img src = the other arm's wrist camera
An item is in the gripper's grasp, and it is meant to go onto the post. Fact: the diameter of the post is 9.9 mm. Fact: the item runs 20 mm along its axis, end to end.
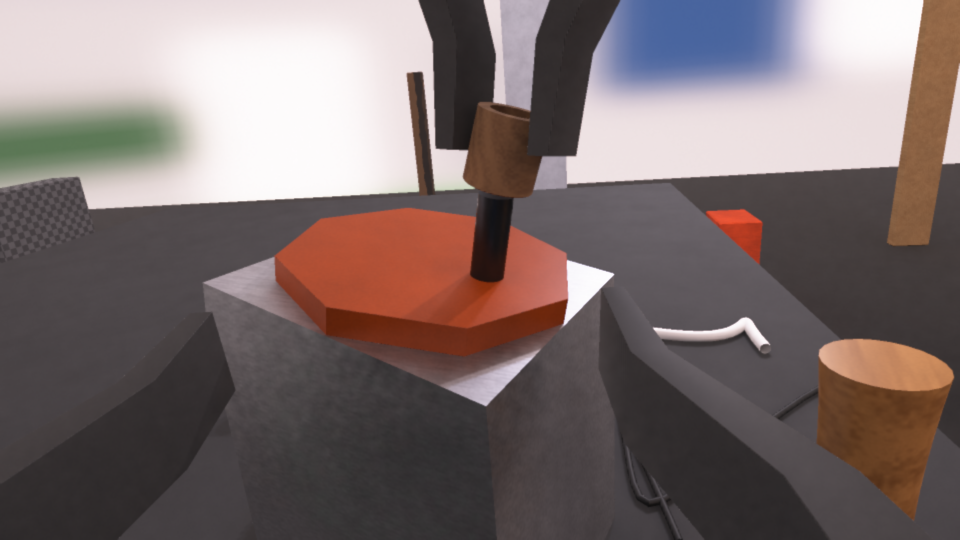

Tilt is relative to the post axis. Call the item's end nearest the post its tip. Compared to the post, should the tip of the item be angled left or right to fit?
Right.

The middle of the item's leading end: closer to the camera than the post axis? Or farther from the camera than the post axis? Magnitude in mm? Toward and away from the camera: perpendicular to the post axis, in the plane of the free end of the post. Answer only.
0.0 mm

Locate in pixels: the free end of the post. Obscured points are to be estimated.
(496, 194)

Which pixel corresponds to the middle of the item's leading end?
(497, 185)

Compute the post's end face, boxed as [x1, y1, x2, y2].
[478, 188, 514, 199]

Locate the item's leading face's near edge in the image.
(496, 195)

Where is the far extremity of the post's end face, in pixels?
(497, 189)

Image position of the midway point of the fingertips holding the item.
(507, 152)

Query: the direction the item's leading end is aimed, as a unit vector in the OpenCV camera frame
[-0.22, 0.88, 0.41]

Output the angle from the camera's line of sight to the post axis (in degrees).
74.2°

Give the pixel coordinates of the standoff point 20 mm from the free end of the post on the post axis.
(505, 119)
